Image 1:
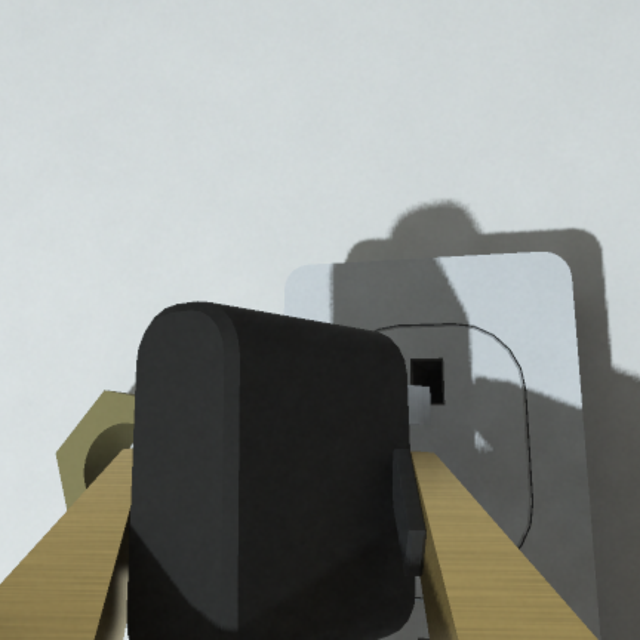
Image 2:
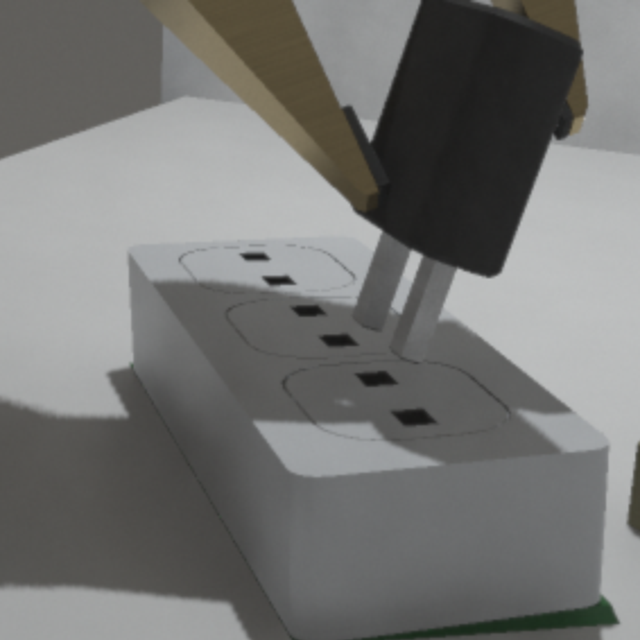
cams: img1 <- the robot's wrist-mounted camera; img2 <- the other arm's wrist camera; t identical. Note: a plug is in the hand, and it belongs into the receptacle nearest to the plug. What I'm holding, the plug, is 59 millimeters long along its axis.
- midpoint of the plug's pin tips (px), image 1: (424, 473)
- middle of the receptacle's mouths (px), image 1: (429, 444)
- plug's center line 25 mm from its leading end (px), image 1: (339, 478)
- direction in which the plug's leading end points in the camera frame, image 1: [0.63, 0.20, 0.75]
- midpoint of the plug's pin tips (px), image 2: (384, 341)
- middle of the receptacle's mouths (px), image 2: (394, 397)
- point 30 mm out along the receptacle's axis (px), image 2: (396, 226)
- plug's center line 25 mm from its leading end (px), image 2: (434, 205)
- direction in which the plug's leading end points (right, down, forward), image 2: [-0.36, 0.91, 0.19]
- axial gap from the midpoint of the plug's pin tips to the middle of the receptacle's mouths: 9 mm
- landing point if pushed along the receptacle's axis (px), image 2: (384, 389)
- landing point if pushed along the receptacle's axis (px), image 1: (432, 472)
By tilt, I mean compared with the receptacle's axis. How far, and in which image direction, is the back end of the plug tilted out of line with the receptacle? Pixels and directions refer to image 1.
21° to the left
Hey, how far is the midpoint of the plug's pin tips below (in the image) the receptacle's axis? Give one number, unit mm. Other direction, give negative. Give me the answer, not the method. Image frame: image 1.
5
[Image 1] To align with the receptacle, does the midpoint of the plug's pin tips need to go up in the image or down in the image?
up
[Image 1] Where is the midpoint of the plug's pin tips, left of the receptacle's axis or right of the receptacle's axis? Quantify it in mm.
0 mm
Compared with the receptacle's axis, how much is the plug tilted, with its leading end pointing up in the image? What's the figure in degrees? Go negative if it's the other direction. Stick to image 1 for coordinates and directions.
1
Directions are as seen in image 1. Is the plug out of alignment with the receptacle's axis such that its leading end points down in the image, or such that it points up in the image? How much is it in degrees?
1° up
